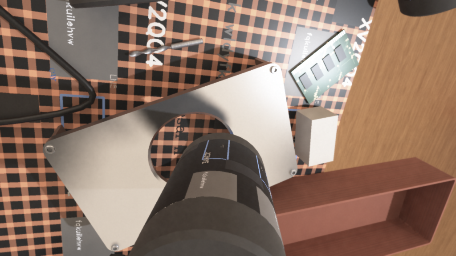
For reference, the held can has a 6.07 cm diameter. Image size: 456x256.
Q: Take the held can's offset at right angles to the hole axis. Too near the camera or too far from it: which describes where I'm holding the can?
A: Too far from it.
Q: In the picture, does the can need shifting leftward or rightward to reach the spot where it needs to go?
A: It needs shifting leftward.
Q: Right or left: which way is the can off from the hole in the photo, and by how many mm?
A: Right, 12 mm
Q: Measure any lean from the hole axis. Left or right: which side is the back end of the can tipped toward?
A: Left
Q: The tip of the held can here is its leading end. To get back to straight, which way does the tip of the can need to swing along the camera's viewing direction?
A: Toward the camera
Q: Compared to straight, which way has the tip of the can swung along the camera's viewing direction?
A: Away from the camera
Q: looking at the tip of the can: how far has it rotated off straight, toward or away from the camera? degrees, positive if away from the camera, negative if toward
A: +14°
